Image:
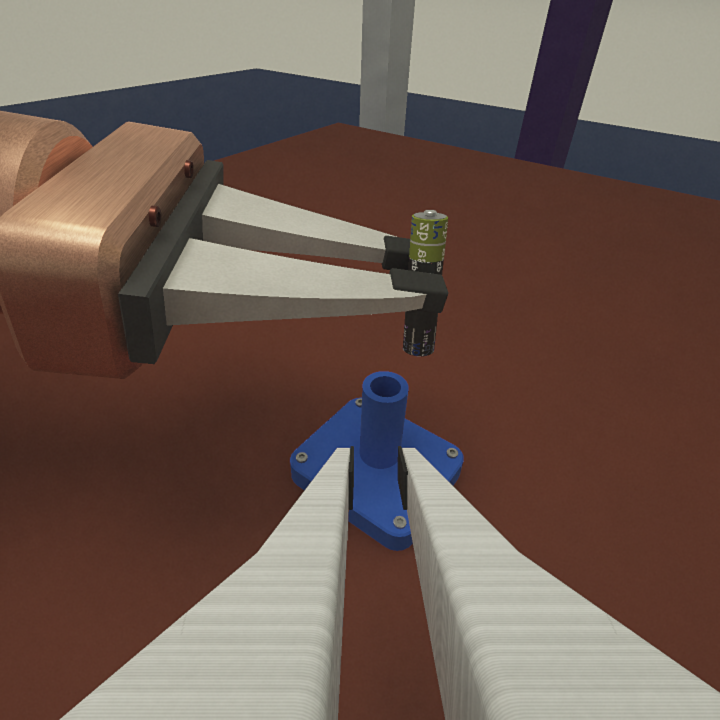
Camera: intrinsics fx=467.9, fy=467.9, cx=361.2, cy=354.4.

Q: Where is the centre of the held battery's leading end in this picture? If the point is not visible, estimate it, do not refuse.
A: (418, 349)
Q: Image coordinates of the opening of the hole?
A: (385, 386)
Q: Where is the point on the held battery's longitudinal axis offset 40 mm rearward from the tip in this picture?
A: (428, 229)
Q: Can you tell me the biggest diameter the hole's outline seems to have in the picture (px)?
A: 31 px
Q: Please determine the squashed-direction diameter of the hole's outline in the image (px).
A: 21 px
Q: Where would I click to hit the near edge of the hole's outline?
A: (384, 397)
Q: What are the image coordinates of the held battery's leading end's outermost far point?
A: (418, 343)
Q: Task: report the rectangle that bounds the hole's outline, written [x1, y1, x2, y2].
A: [370, 376, 400, 397]
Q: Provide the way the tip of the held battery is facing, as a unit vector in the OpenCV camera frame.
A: [-0.02, 0.88, 0.47]
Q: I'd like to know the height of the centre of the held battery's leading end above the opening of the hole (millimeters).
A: 17.3 mm
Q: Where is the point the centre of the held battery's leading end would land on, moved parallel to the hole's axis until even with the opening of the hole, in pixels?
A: (413, 387)
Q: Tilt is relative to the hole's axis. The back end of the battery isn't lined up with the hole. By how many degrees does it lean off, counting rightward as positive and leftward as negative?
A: -2°
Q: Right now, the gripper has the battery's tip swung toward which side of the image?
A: Right
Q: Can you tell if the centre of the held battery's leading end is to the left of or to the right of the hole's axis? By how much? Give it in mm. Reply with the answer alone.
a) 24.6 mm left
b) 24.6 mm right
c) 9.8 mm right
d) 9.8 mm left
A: c
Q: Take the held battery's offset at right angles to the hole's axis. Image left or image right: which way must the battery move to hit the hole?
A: Image left
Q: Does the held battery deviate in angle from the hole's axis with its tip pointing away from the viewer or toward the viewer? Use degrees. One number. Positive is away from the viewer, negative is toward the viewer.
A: -11
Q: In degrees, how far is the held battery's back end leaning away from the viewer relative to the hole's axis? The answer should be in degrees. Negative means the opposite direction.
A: 11
